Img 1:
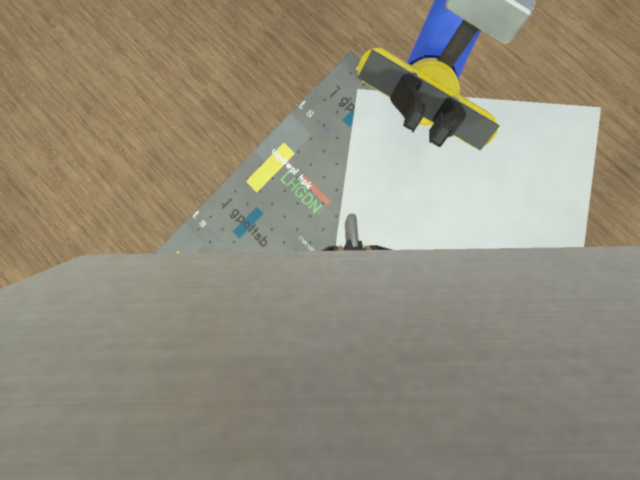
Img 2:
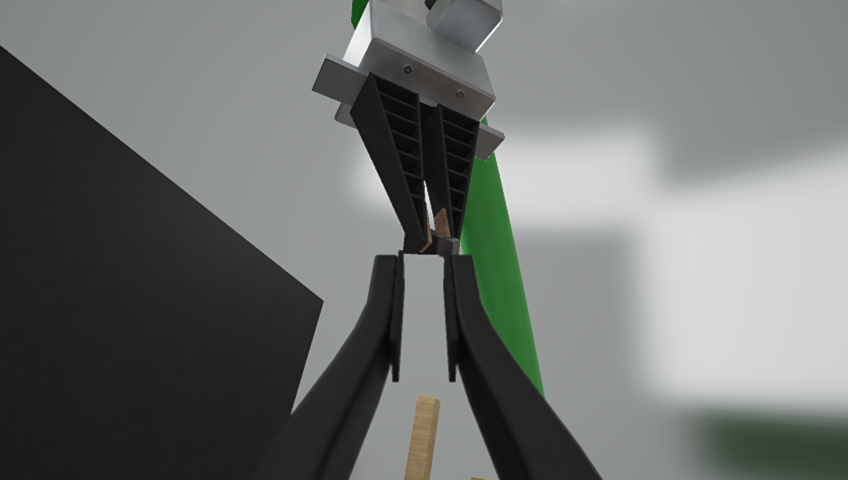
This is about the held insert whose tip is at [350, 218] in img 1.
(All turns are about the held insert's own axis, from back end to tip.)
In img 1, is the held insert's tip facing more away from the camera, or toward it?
away
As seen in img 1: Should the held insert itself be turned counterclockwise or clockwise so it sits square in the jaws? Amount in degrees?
counterclockwise, 9 degrees
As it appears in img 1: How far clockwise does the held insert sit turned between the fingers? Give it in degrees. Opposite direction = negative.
9
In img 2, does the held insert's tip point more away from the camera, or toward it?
toward
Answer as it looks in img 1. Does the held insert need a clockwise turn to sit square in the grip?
no
